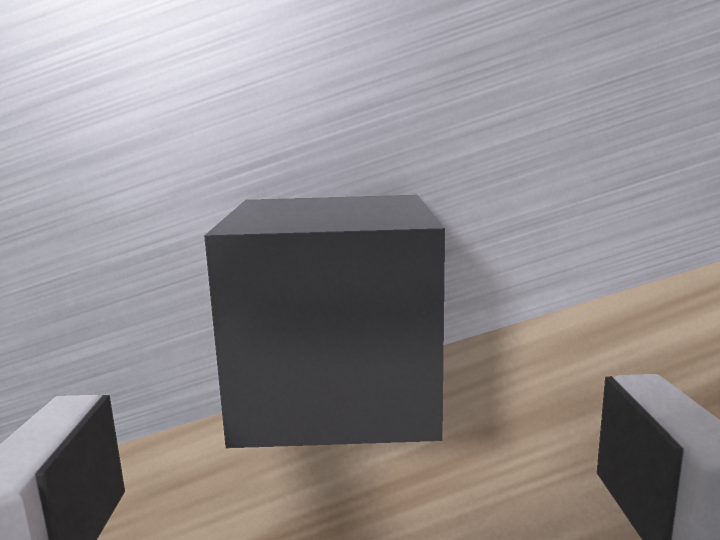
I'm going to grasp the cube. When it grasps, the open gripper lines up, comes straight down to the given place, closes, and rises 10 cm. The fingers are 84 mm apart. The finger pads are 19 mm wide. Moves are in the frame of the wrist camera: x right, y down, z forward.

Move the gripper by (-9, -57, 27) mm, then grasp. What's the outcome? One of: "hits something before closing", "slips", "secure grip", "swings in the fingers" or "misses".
misses
